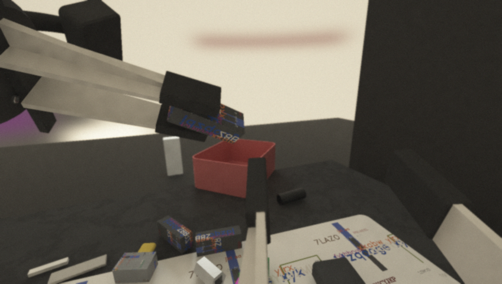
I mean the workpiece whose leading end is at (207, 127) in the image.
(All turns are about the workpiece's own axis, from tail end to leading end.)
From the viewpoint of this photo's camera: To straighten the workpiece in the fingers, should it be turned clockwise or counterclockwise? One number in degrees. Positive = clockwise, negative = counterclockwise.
-12.8
